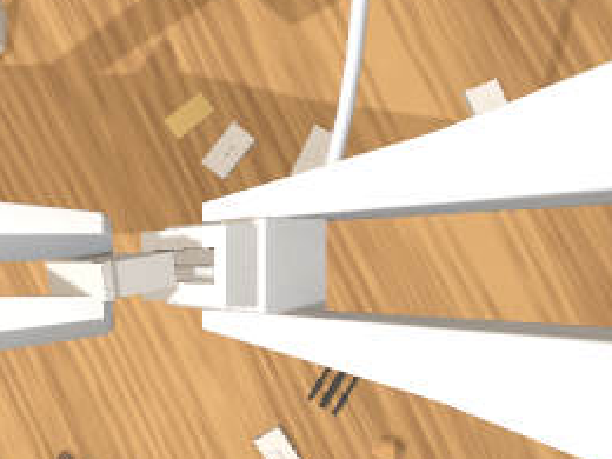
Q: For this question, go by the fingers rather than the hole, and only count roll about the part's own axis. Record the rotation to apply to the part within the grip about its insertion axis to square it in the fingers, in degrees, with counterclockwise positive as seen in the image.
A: +17°
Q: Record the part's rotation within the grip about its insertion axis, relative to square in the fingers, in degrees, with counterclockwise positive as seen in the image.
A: -17°
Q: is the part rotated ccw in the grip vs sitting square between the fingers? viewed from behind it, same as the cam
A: no
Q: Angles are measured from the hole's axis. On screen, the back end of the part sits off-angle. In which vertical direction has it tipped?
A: Down
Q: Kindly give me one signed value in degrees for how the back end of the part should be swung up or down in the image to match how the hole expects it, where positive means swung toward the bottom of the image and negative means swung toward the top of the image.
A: -9°
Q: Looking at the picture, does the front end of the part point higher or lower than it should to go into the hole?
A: higher
